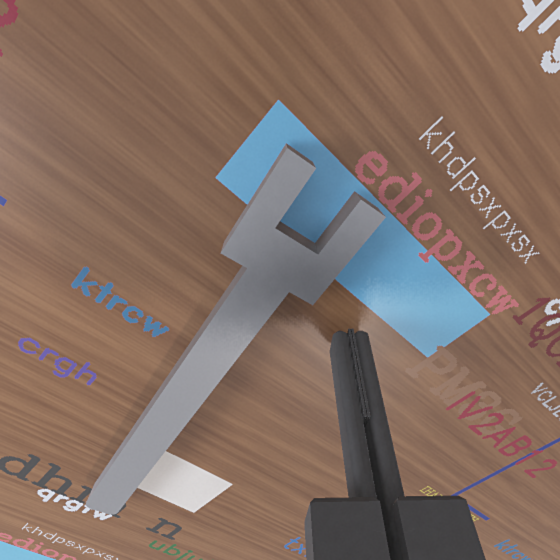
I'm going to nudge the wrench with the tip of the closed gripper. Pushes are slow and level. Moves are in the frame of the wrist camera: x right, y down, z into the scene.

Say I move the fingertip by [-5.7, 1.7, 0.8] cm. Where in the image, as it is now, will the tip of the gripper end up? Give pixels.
[181, 386]

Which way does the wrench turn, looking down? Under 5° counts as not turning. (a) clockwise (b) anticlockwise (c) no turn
c

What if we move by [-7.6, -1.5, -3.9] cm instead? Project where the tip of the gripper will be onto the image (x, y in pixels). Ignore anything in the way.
[31, 300]
